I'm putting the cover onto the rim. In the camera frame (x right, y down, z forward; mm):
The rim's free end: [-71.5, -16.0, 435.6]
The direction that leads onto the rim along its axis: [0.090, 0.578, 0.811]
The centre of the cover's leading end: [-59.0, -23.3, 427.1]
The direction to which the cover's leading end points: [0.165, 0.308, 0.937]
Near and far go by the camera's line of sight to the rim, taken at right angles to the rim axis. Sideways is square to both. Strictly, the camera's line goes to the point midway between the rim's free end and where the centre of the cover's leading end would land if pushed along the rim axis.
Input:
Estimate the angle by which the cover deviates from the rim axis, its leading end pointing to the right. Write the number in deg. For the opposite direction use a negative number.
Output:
+10
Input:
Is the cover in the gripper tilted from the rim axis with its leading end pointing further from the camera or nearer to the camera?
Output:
further
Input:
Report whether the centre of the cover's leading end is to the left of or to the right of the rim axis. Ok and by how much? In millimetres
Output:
13.0 mm right
